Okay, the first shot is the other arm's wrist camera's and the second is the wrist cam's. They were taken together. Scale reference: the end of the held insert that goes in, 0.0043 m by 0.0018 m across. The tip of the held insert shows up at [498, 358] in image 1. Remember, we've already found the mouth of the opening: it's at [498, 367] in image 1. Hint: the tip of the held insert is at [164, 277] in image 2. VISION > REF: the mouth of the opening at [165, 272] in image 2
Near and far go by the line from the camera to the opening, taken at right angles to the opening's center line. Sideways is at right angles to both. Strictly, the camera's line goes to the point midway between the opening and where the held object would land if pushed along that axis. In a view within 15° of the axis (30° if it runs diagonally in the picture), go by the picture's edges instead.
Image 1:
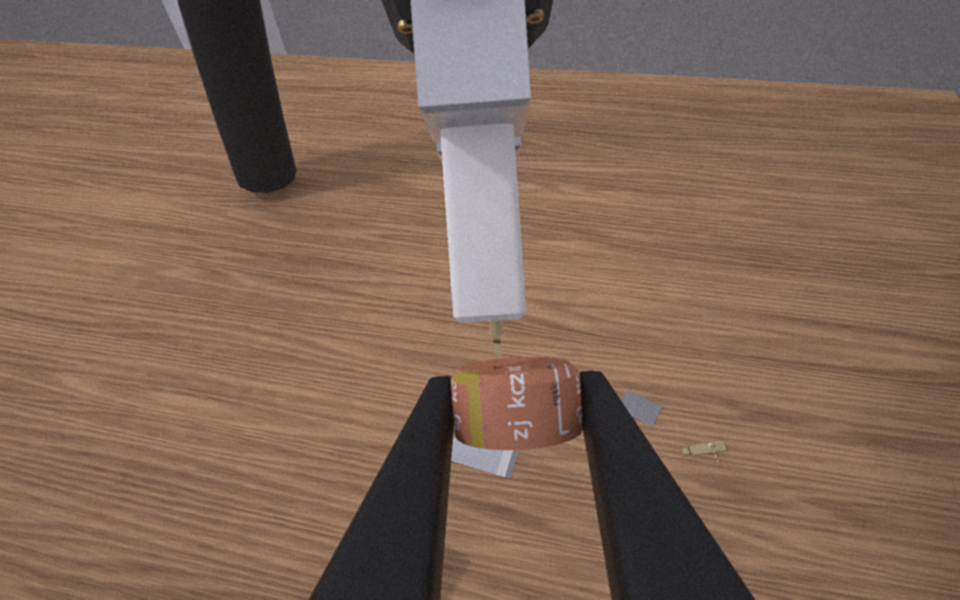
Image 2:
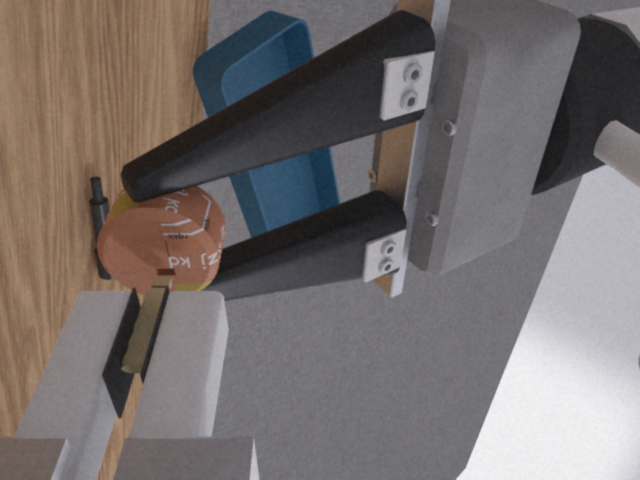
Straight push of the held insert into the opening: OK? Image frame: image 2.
Yes. It's lined up and straight, so slide it straight in.

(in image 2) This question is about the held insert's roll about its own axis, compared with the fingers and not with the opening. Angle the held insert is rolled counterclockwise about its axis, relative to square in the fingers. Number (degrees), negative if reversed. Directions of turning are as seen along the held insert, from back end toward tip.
0
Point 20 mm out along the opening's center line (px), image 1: [492, 284]
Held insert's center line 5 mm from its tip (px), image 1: [496, 337]
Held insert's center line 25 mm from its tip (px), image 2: [141, 354]
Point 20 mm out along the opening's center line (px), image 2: [148, 330]
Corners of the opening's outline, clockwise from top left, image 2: [155, 268], [174, 268], [176, 275], [157, 275]
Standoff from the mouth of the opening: 0.002 m
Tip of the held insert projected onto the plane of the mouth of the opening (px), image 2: [165, 272]
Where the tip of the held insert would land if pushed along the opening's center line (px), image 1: [498, 367]
